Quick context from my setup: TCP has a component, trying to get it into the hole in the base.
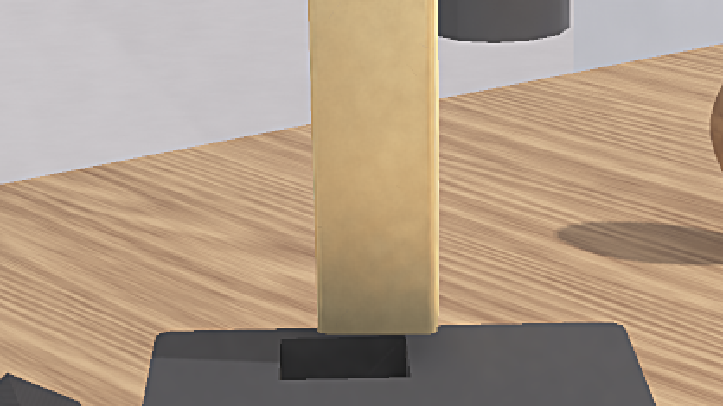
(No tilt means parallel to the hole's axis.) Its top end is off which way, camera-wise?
Toward the camera.
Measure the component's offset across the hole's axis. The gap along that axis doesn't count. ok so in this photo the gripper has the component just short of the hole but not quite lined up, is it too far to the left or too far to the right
too far to the right
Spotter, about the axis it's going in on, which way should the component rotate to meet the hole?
Counterclockwise
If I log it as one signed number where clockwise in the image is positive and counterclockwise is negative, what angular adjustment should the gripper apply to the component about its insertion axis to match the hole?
-5°
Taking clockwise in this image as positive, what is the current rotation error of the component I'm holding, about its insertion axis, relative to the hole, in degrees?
+5°
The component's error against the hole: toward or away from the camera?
Away
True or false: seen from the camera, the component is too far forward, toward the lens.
False
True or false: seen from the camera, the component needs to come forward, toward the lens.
True
